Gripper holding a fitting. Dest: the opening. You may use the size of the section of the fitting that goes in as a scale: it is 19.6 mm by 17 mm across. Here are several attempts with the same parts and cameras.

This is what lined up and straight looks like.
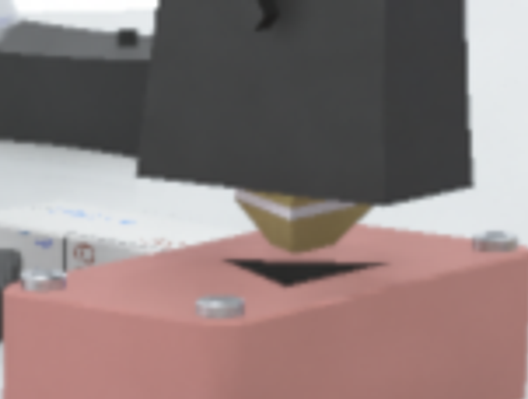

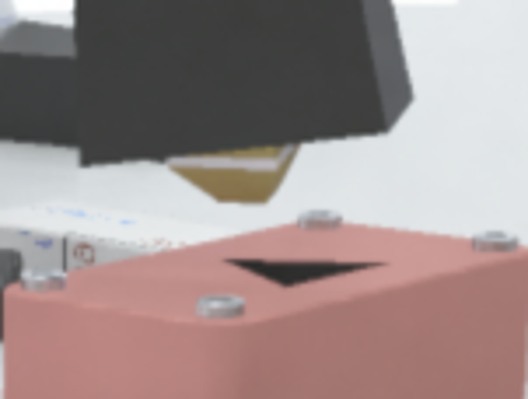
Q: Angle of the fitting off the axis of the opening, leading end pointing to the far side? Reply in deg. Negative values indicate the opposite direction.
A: 4
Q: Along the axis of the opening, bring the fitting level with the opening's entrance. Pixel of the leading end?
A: (251, 274)

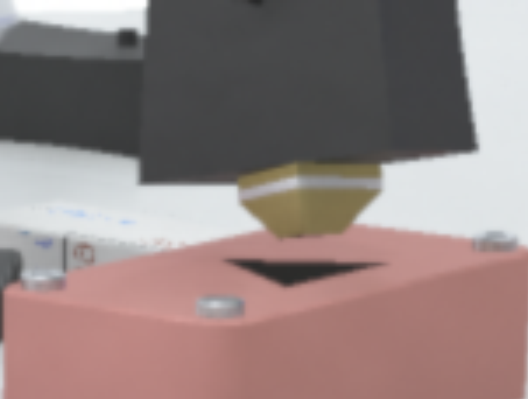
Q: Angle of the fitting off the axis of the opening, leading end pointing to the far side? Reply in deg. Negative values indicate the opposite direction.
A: -13
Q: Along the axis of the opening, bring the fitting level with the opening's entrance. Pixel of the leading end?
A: (306, 272)

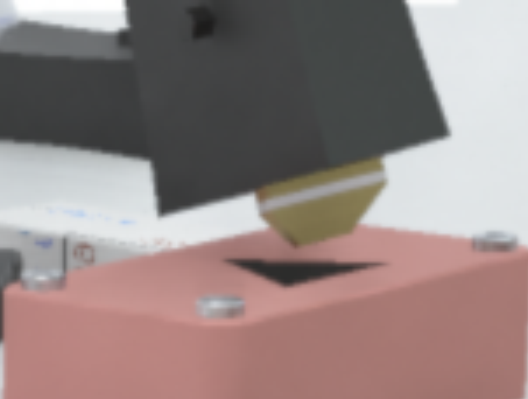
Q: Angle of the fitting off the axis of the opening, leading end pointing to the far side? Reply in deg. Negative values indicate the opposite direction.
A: -10
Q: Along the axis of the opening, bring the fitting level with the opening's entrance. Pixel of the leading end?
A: (314, 266)

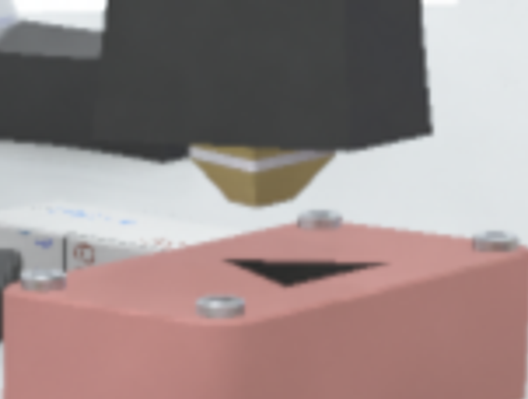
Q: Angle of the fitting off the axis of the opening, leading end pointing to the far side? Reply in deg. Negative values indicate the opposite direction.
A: -2
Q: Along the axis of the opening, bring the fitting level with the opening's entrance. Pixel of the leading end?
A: (257, 269)

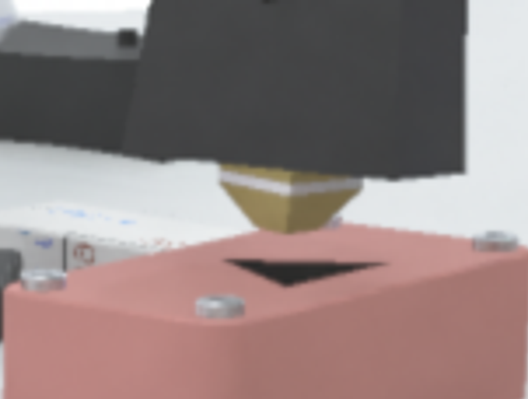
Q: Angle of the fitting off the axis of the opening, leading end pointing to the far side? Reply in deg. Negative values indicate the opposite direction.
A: -4
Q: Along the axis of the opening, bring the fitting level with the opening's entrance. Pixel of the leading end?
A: (284, 275)

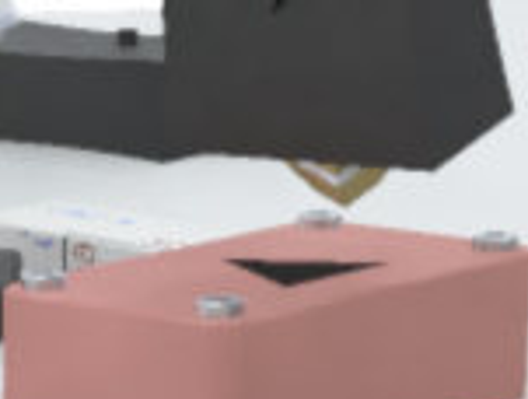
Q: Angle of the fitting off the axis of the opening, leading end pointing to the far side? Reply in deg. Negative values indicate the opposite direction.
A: 13
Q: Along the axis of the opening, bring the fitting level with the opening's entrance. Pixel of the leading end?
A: (343, 272)
